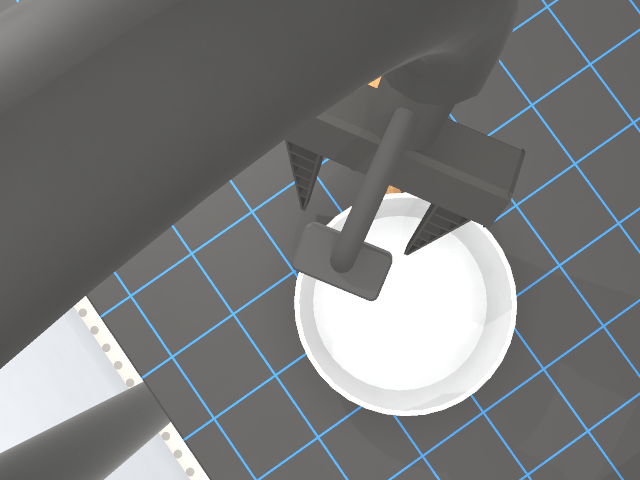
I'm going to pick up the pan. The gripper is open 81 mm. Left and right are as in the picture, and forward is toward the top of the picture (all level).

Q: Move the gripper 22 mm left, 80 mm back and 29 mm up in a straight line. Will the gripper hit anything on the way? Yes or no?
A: No
